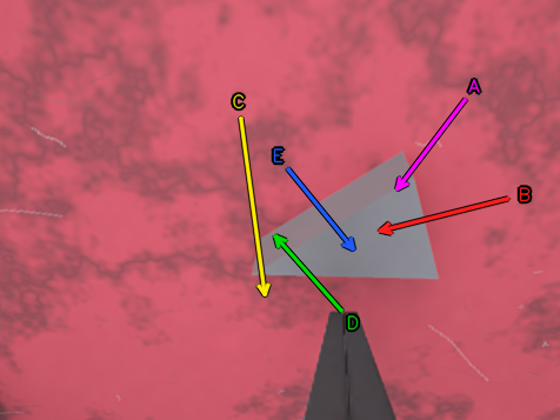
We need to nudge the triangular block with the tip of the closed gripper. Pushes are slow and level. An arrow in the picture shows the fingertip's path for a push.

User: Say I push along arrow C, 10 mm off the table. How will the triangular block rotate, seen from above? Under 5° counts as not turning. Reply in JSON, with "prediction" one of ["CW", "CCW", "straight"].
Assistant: {"prediction": "CCW"}
